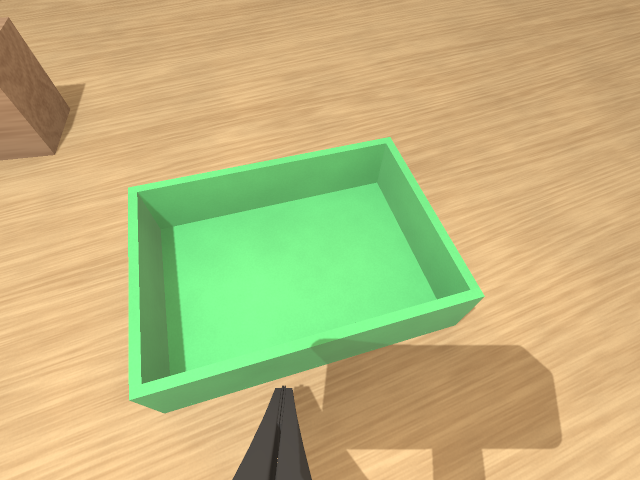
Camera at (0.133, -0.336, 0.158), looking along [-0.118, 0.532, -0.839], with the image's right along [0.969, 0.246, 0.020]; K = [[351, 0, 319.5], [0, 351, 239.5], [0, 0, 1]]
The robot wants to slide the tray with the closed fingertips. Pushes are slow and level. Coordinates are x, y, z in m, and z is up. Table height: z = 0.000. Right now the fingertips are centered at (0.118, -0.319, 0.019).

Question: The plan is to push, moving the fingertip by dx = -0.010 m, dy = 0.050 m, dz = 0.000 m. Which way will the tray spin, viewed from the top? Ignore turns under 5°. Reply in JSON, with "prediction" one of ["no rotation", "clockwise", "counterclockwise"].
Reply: {"prediction": "no rotation"}
